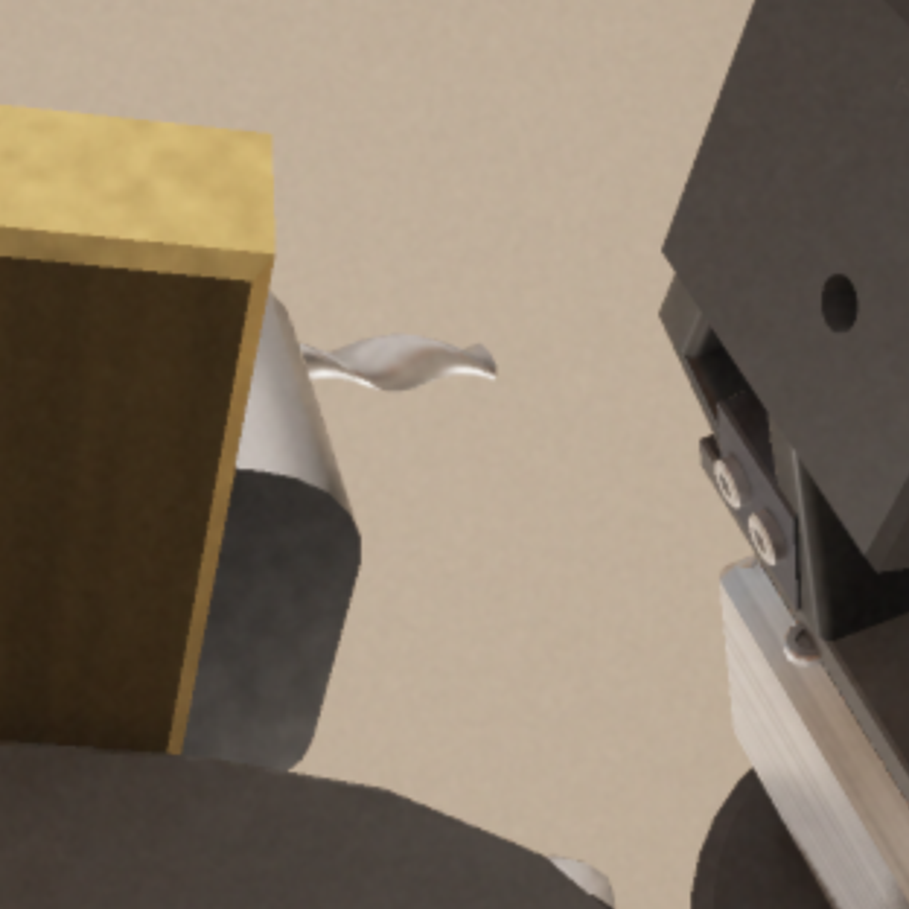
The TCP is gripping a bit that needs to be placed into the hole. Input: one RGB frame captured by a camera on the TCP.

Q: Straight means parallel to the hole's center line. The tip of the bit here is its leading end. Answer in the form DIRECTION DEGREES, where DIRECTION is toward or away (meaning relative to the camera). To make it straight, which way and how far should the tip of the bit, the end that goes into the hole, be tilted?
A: toward 3

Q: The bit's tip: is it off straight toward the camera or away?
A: Away, by 3°.

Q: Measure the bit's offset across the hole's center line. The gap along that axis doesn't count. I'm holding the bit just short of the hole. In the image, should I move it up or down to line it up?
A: up

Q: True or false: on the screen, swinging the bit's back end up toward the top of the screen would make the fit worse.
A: True

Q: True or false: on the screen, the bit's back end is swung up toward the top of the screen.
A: True

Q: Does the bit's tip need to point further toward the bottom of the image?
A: No
